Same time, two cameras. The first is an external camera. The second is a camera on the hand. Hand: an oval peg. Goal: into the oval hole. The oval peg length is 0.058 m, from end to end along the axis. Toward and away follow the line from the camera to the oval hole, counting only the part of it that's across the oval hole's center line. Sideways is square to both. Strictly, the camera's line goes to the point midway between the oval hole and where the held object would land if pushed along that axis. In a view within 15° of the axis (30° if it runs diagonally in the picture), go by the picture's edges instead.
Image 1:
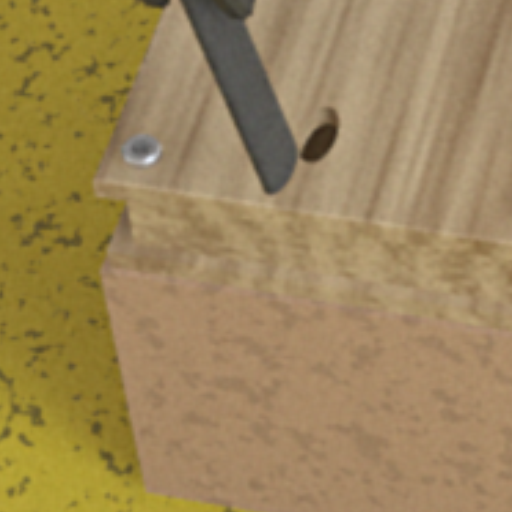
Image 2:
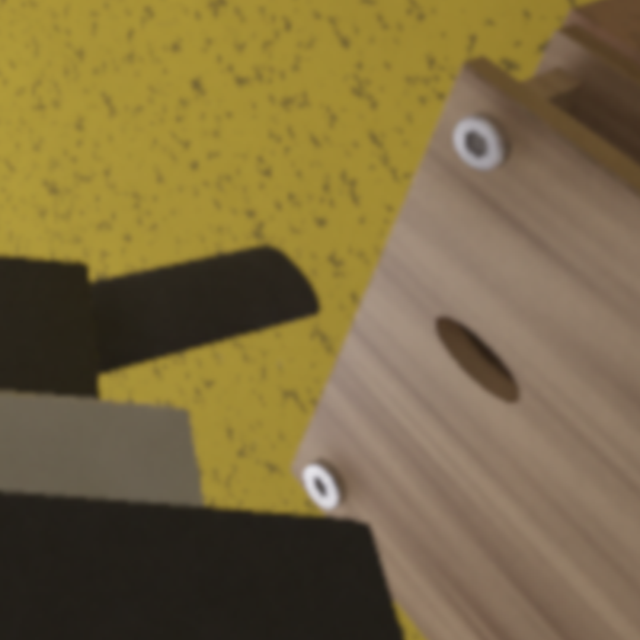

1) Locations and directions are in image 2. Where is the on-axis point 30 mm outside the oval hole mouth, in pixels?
(261, 478)
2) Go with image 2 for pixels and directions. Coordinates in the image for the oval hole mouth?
(476, 358)
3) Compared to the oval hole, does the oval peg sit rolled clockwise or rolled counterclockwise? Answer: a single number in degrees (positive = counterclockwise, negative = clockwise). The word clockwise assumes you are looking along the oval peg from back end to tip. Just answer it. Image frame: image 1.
0.0
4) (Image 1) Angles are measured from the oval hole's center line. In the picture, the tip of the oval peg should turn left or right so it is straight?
left
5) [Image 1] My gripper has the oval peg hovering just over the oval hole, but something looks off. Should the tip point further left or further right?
Further left.
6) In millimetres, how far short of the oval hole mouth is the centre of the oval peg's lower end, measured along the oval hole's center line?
11 mm
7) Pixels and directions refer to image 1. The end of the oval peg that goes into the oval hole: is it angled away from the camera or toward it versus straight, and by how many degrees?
Toward the camera, 3.0°
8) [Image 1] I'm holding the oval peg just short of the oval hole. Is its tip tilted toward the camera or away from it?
Toward the camera.
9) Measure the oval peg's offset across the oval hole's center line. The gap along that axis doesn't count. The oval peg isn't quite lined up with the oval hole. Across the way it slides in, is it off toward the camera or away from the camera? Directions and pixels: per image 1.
toward
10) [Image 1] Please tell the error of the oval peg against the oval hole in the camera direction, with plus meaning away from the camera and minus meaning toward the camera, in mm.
-15 mm
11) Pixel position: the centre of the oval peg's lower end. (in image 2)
(288, 279)
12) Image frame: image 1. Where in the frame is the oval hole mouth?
(318, 134)
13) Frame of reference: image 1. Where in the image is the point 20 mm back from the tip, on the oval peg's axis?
(235, 63)
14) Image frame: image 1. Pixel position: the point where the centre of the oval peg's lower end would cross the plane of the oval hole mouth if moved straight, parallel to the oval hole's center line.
(287, 222)
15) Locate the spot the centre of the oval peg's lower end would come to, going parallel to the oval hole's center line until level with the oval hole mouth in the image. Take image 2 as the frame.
(361, 247)
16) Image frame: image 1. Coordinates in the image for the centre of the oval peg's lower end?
(280, 167)
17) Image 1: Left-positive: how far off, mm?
6 mm
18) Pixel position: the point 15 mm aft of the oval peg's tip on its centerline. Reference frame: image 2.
(188, 303)
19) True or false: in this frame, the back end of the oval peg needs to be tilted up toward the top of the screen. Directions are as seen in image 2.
False
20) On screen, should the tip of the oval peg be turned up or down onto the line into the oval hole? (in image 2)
up
